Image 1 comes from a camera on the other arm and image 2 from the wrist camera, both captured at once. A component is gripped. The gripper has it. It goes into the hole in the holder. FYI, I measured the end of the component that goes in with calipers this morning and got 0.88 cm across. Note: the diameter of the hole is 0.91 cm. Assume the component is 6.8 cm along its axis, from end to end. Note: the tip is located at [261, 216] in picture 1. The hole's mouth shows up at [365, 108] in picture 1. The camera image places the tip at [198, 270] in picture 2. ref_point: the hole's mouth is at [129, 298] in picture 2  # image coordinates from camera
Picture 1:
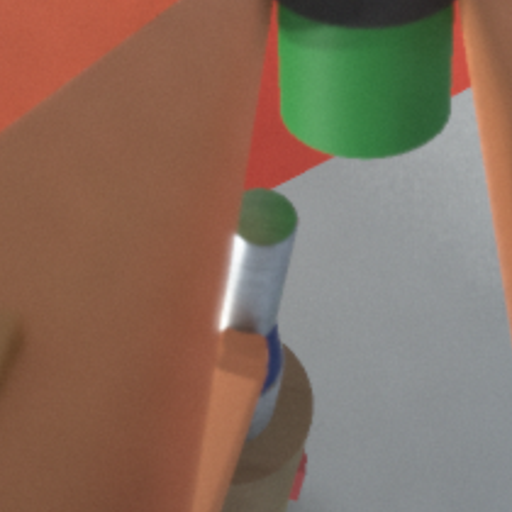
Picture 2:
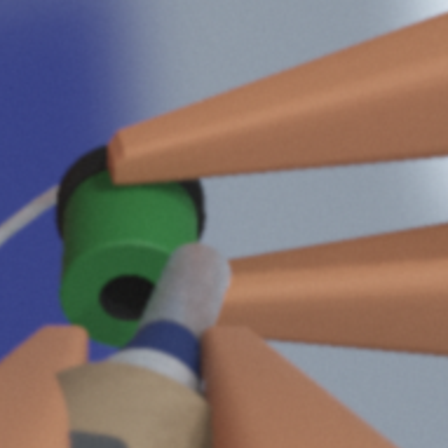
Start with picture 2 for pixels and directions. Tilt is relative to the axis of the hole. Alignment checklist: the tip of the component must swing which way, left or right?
left
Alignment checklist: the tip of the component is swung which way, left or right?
right
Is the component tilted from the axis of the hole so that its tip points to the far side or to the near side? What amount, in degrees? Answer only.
10 degrees to the far side
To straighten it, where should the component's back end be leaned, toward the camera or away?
It should be leaned away from the camera.
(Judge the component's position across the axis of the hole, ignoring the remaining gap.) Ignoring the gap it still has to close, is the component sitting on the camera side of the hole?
Yes
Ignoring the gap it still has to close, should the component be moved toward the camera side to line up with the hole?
No
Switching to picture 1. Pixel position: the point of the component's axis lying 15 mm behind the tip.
[247, 288]
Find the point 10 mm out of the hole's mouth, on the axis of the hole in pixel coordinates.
[365, 173]
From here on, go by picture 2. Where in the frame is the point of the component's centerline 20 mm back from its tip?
[167, 349]
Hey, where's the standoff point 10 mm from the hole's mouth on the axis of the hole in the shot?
[129, 344]
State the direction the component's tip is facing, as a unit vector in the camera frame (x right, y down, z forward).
[0.22, -0.48, 0.85]
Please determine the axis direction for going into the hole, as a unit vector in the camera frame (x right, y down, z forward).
[-0.01, -0.64, 0.77]
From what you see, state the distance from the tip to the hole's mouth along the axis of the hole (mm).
9
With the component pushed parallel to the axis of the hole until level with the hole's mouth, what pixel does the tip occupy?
[196, 230]
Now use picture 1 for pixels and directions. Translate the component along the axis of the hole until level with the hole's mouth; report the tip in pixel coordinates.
[259, 156]
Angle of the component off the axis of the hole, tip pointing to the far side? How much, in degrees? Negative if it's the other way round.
-14
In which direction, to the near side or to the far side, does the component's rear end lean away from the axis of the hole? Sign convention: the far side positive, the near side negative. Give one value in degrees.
14
